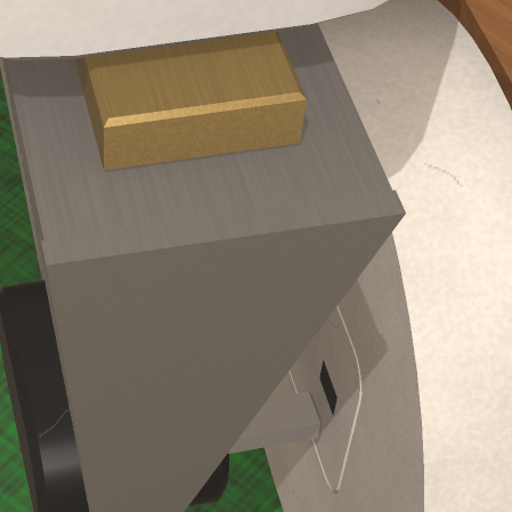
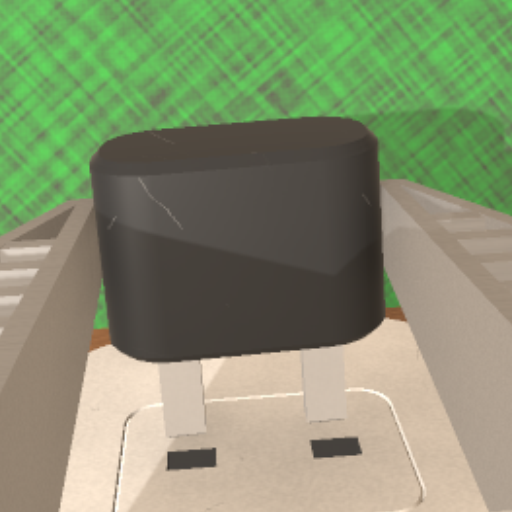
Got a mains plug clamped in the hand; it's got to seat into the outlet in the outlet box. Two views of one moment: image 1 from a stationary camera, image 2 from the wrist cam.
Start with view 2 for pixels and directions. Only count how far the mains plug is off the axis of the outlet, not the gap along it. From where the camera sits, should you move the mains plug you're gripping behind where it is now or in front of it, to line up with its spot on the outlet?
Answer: In front
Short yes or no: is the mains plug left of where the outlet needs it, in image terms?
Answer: Yes
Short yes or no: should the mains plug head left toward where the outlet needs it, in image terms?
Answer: No
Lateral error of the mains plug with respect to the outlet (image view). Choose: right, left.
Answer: Left
